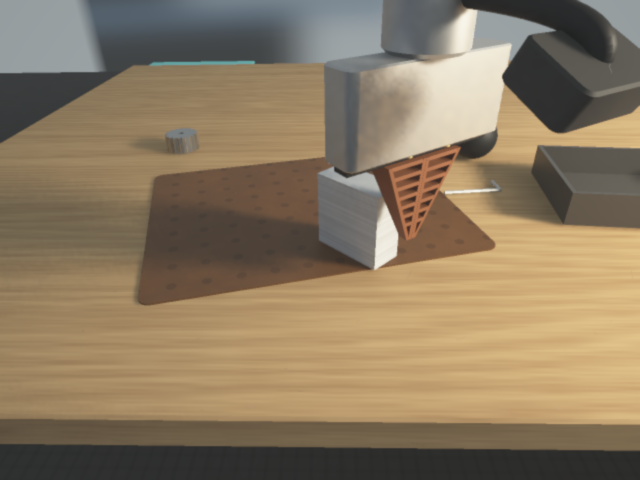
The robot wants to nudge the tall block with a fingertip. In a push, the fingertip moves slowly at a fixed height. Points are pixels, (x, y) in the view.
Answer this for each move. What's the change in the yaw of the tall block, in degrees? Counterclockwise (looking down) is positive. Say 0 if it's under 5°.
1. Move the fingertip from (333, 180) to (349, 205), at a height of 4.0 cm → 8
